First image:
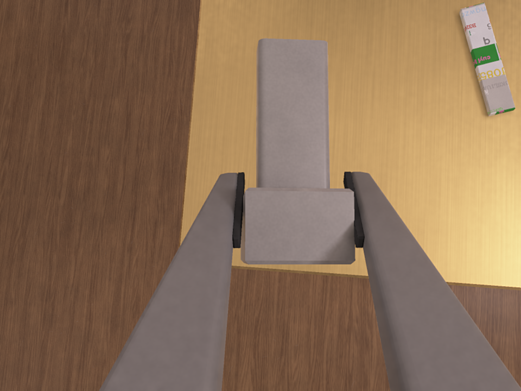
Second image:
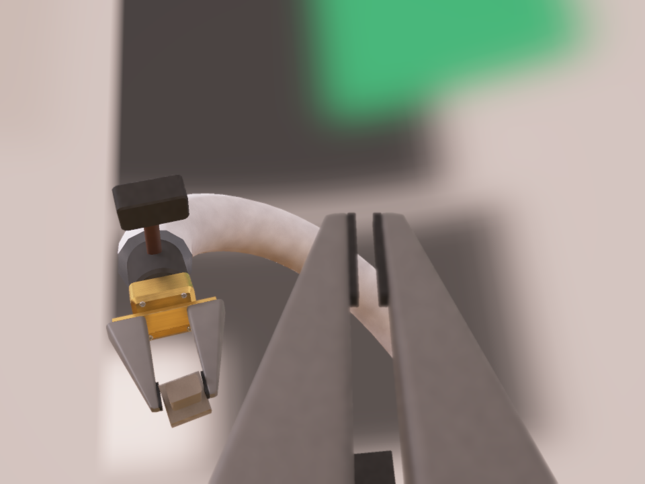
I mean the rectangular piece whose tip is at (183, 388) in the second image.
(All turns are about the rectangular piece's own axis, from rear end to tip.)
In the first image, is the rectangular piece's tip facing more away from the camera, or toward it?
away
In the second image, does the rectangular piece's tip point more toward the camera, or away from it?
toward
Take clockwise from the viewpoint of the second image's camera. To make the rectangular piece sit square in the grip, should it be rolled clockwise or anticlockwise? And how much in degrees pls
clockwise, 6°
